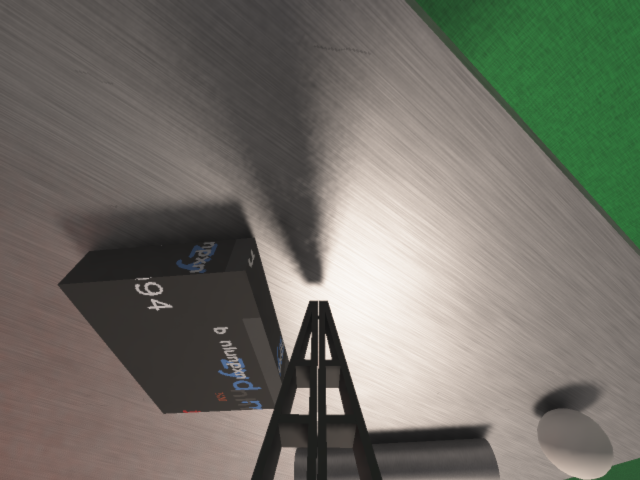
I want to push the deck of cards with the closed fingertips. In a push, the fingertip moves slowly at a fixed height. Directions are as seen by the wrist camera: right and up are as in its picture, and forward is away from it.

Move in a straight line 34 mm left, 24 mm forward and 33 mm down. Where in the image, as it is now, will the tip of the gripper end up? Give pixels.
(251, 363)

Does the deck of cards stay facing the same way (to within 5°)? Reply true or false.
false
